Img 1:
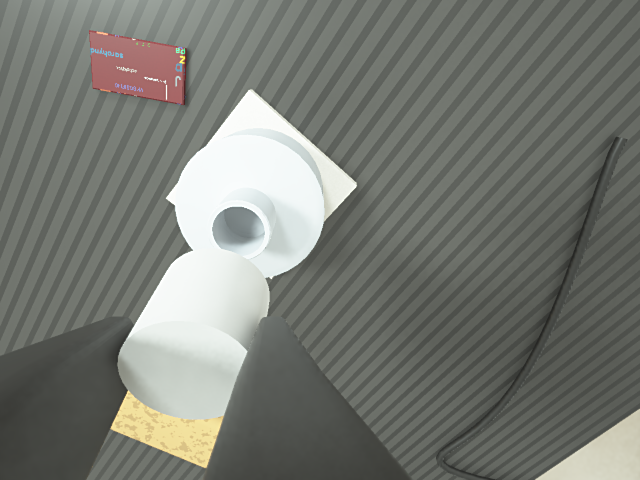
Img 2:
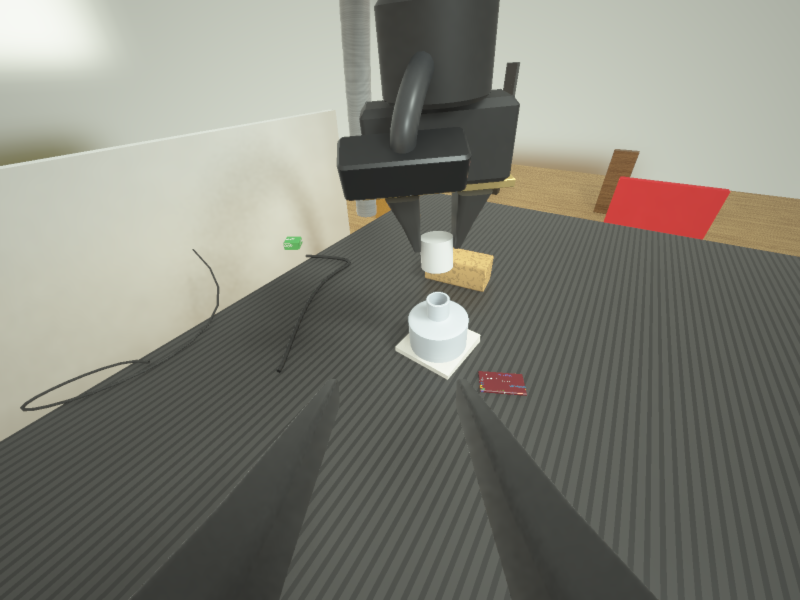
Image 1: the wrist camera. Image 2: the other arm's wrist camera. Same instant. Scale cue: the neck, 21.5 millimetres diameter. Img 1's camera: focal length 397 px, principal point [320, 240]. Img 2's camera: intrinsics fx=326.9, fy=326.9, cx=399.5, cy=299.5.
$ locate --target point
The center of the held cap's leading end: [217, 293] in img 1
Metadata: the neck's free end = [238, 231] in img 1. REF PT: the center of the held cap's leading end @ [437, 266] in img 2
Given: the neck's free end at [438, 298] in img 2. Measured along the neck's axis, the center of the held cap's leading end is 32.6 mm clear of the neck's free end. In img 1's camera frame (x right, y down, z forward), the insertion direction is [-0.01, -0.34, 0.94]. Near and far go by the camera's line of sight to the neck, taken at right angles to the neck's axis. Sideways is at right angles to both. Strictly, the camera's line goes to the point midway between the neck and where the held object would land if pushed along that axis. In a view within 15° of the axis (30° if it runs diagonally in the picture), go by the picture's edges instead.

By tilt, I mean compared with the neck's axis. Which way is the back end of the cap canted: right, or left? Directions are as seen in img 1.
It's canted right.
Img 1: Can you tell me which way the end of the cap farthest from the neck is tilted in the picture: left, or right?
Right
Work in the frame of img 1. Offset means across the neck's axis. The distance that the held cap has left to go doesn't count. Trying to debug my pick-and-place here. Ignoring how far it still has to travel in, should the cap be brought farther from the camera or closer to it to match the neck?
Closer
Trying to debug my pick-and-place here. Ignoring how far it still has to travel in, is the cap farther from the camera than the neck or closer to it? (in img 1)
Farther
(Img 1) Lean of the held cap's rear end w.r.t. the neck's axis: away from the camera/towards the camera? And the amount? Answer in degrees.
Away, 7°
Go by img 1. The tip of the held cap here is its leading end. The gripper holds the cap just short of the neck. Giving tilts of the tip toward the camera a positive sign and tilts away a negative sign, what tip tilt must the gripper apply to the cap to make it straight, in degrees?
-7°
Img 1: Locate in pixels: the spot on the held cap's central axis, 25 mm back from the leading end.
[191, 364]
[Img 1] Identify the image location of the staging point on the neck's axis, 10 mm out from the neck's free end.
[232, 242]
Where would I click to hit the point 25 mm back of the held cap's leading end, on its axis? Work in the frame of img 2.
[436, 239]
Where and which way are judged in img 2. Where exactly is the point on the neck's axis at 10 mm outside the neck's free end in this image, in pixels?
[438, 290]
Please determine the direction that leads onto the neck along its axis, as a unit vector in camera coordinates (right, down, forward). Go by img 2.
[0.07, 0.76, 0.65]
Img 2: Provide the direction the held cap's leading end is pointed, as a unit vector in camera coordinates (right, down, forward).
[0.09, 0.84, 0.53]
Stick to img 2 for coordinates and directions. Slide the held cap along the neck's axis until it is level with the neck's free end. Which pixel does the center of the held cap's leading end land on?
[437, 294]
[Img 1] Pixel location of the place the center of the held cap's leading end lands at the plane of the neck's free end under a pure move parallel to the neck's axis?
[239, 248]
